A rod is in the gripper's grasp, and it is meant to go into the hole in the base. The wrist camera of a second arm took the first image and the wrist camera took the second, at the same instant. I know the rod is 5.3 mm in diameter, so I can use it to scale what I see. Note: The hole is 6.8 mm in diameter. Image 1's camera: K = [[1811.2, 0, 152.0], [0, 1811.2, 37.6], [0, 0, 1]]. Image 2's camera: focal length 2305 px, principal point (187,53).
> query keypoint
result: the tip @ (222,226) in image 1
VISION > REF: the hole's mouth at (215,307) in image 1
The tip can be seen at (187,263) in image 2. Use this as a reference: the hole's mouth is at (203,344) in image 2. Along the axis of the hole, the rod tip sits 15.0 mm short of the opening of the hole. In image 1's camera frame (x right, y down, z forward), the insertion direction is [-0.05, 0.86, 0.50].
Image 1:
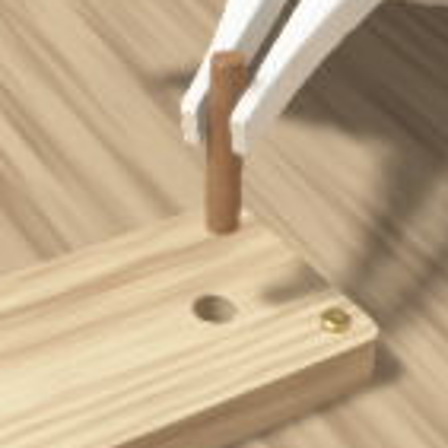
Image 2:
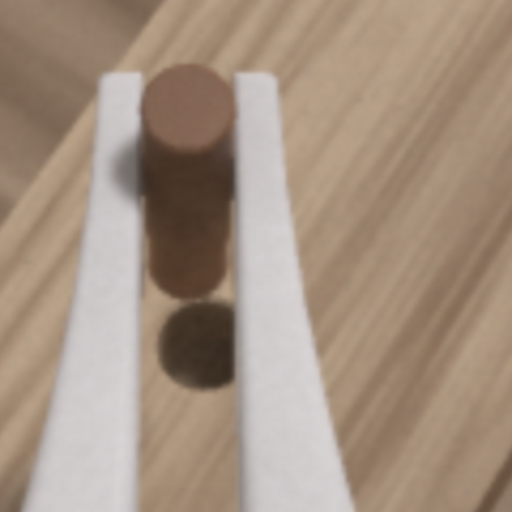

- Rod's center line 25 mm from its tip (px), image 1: (227,72)
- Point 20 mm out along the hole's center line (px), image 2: (182,230)
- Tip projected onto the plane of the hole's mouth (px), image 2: (203,345)
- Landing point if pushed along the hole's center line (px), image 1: (215,307)
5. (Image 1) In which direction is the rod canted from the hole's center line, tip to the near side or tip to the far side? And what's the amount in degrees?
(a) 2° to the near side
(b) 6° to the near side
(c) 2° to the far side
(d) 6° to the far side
b
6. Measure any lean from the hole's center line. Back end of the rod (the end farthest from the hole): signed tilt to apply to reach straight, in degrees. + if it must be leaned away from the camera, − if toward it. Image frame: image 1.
-6°
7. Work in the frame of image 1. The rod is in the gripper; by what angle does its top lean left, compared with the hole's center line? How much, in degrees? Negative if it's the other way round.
2
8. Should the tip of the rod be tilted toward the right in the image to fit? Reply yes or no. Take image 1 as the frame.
no
